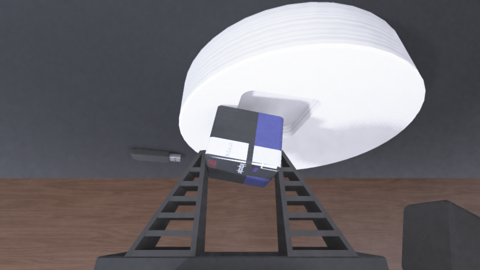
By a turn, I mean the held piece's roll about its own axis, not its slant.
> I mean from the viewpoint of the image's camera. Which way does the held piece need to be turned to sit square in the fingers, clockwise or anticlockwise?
anticlockwise
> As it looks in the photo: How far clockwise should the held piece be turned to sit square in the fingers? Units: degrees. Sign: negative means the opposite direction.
-6
